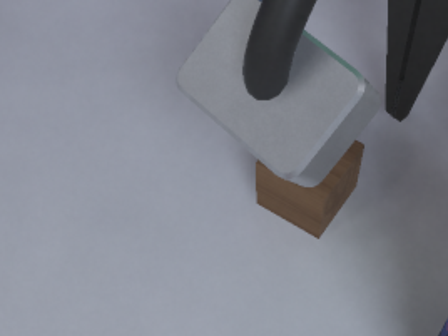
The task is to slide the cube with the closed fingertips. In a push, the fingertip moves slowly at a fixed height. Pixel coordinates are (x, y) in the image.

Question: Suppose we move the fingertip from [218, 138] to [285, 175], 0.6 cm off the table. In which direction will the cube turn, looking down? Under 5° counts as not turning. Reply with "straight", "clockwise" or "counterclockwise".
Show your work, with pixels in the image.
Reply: In the image, it goes mostly right.
The center of mass is at [308, 175]. Projected to the push's height, it's at [307, 187].
The push's line passes through the center of mass.
Pushing right, through the center of mass, slides it with almost no turn.
Answer: straight
